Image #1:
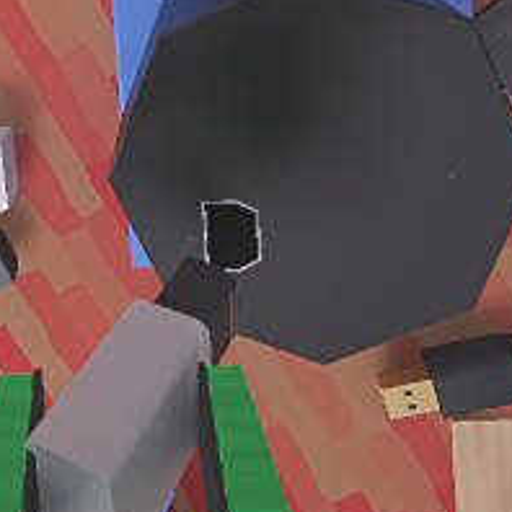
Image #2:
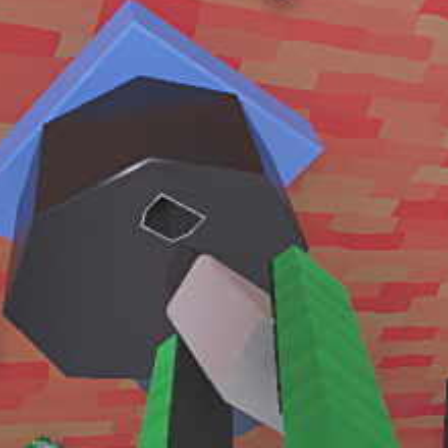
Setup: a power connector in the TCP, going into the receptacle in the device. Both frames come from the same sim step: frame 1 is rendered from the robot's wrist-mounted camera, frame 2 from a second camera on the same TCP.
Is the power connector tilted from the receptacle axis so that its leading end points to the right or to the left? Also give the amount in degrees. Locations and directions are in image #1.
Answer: 27° right
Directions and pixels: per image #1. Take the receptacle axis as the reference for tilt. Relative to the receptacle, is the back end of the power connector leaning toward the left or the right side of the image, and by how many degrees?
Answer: Toward the left side, 27 degrees
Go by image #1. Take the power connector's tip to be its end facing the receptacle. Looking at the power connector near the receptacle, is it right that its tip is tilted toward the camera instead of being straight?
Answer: Yes
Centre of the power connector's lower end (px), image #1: [214, 295]
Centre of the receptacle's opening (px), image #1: [232, 236]
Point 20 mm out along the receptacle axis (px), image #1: [239, 304]
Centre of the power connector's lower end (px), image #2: [192, 274]
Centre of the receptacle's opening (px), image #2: [170, 219]
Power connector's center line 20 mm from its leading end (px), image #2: [231, 319]
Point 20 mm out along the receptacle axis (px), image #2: [181, 295]
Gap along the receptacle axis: 17.8 mm
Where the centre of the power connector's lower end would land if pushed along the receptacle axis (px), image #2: [181, 209]
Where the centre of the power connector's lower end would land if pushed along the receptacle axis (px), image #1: [211, 236]
